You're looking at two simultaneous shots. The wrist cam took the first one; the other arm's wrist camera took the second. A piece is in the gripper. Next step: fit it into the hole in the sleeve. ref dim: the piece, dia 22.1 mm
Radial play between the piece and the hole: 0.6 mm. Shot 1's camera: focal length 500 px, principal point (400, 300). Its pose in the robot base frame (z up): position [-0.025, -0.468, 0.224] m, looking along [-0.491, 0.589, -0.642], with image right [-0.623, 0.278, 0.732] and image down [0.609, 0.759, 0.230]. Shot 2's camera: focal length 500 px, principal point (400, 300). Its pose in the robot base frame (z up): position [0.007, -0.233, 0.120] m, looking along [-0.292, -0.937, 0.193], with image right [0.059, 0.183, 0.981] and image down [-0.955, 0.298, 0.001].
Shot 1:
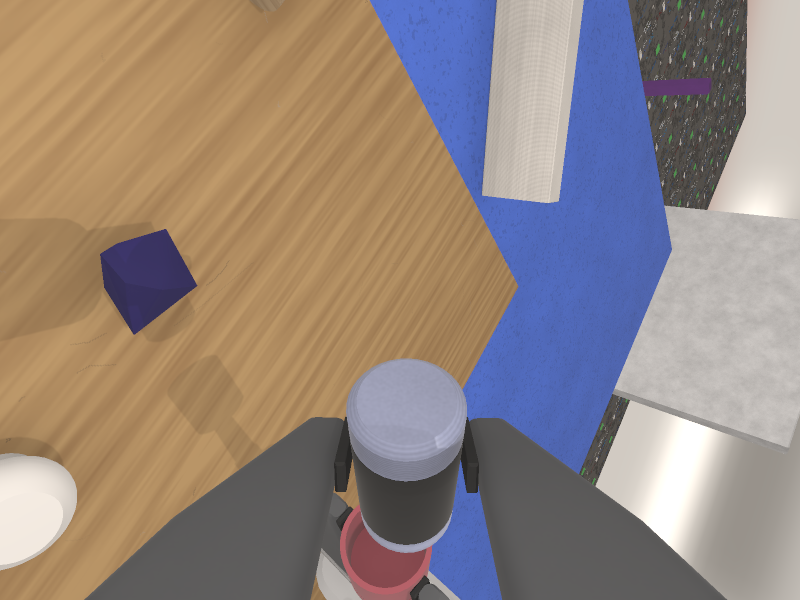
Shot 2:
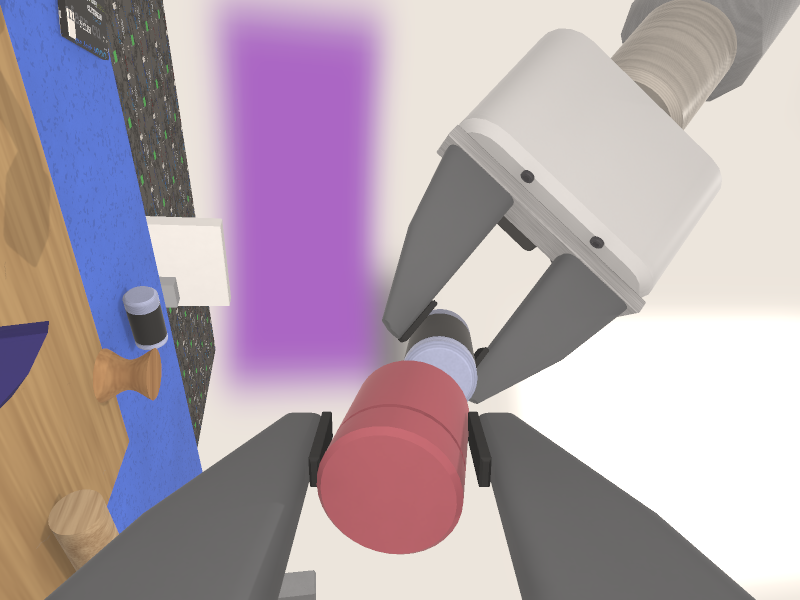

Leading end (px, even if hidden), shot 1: (406, 507)
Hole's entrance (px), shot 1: (386, 541)
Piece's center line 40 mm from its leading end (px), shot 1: (406, 416)
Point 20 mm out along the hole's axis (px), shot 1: (383, 521)
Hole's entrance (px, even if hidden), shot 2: (411, 413)
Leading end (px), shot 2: (438, 380)
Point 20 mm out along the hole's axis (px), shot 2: (422, 376)
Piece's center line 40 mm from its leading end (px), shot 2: (440, 340)
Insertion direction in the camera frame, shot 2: [-0.17, 0.28, -0.95]
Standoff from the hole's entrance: 28.0 mm
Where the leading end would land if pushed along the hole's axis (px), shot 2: (427, 432)
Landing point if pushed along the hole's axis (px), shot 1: (406, 538)

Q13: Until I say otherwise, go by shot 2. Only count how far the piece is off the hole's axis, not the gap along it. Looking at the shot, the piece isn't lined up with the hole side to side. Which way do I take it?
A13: Left

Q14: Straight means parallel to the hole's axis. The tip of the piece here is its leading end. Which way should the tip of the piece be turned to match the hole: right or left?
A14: Left

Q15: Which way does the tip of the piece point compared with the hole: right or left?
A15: Right

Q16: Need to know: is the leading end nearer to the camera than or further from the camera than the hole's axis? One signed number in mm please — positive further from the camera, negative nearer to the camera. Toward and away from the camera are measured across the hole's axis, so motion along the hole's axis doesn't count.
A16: +3.6

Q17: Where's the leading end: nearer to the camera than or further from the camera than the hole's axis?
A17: Further

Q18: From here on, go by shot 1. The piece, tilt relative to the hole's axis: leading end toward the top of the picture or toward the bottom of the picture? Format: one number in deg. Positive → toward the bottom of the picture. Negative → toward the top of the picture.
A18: +7
